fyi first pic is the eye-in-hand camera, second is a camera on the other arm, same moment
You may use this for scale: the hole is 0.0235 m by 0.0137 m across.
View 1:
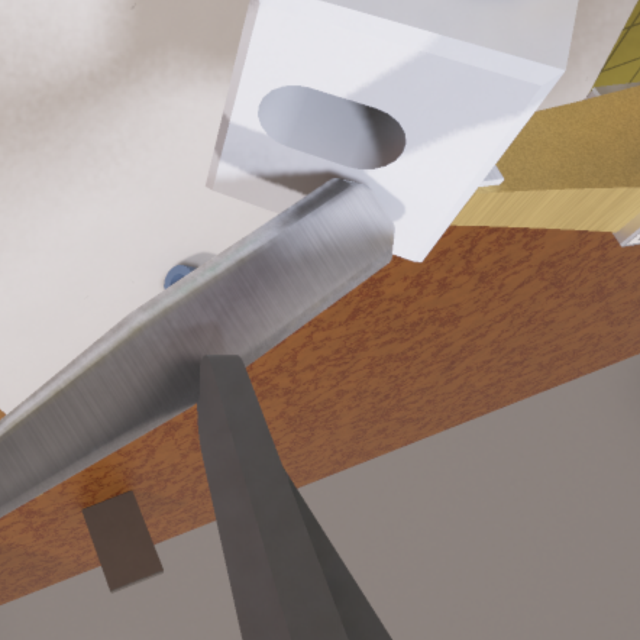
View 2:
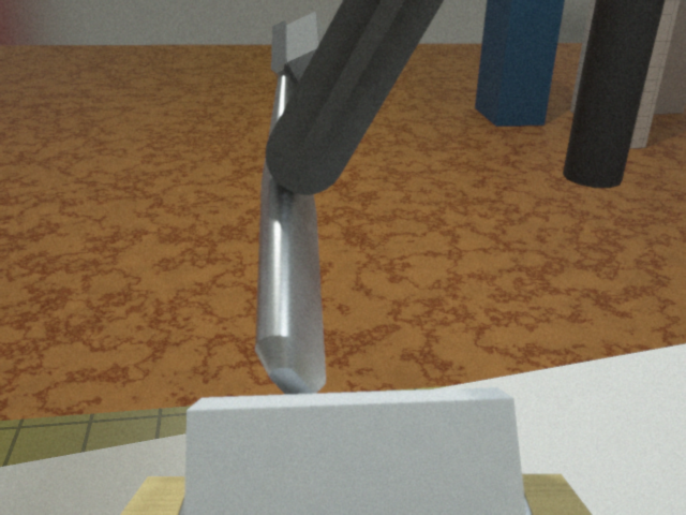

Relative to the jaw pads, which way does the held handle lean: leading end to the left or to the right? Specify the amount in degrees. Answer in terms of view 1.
Right, 54 degrees
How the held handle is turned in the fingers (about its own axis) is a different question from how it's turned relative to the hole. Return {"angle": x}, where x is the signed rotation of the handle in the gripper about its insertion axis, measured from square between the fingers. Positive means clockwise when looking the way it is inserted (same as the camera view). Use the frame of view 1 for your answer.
{"angle": 24}
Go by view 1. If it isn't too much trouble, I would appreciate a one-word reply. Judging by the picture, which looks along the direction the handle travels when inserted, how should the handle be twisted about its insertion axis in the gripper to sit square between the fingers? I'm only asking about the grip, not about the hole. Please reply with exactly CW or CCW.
CCW
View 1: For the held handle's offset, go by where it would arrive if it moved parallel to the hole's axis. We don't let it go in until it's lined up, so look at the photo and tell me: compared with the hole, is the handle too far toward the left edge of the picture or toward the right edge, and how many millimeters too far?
Toward the right edge, 11.0 mm
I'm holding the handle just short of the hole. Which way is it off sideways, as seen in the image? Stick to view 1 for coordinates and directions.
Right.
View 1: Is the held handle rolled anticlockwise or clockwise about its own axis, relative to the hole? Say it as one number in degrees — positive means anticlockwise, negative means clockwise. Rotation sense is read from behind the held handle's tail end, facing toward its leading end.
-25
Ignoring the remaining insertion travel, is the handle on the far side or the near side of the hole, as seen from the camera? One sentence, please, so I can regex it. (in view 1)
It is on the far side.
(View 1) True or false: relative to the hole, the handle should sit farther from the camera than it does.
False
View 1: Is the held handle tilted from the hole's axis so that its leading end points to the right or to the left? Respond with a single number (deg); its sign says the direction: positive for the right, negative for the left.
29
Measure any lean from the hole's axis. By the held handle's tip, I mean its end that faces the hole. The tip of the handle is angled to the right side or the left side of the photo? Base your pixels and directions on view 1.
It is angled to the right side.
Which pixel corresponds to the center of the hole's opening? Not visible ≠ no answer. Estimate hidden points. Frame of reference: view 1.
[329, 128]
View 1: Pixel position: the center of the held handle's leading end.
[375, 210]
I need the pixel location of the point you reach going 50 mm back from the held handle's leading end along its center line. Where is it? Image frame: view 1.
[142, 372]
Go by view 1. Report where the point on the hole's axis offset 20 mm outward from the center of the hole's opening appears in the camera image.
[293, 222]
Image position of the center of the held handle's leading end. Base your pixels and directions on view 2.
[291, 385]
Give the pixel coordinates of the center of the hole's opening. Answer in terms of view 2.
[361, 404]
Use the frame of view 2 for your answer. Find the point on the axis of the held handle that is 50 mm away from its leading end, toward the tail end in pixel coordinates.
[289, 191]
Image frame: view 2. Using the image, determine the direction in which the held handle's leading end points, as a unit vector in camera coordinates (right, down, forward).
[0.06, 0.69, -0.72]
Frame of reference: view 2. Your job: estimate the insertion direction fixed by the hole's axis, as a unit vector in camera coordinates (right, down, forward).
[0.04, 0.96, -0.28]
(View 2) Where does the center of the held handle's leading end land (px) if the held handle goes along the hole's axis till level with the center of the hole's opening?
[292, 401]
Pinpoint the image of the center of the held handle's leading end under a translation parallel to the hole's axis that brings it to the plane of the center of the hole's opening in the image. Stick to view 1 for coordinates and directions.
[378, 199]
